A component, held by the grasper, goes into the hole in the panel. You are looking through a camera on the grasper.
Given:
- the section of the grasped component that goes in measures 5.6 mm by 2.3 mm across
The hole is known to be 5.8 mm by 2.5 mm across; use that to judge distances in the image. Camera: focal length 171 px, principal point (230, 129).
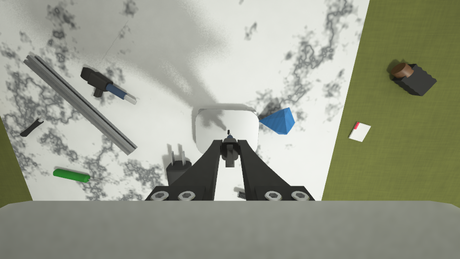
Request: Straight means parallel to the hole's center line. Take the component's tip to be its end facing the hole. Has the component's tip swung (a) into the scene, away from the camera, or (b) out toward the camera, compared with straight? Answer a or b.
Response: a
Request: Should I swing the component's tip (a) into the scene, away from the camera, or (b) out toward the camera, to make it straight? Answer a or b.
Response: b
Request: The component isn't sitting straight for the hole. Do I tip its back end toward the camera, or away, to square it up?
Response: Away
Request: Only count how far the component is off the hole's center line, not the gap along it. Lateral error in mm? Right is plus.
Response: 1.8 mm
